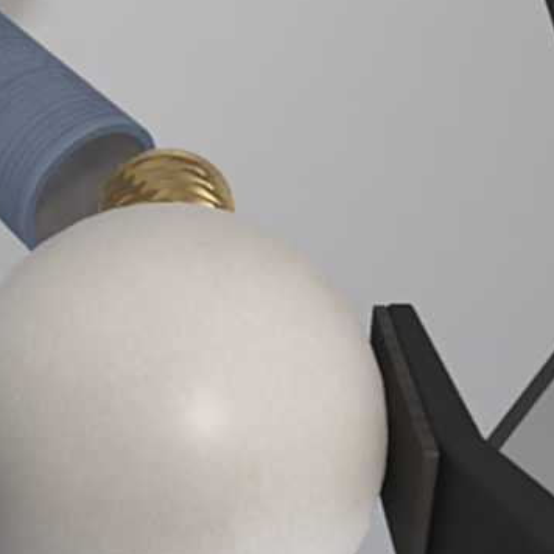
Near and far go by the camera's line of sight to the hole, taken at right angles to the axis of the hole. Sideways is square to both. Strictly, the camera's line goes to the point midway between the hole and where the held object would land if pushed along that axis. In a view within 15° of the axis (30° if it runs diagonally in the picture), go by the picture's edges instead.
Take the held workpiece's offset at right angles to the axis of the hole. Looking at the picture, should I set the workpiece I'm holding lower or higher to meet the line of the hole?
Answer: lower
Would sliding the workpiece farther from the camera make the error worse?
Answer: Yes
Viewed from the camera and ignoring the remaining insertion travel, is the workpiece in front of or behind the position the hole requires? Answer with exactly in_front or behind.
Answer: behind
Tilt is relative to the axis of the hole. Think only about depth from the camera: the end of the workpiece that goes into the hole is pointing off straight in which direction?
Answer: Away from the camera
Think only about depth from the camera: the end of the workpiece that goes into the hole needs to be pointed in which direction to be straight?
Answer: Toward the camera
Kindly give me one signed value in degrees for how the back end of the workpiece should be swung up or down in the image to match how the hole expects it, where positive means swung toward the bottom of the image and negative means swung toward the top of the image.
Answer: -22°
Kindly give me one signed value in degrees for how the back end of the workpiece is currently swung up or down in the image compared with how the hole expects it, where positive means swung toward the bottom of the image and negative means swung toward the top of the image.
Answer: +22°
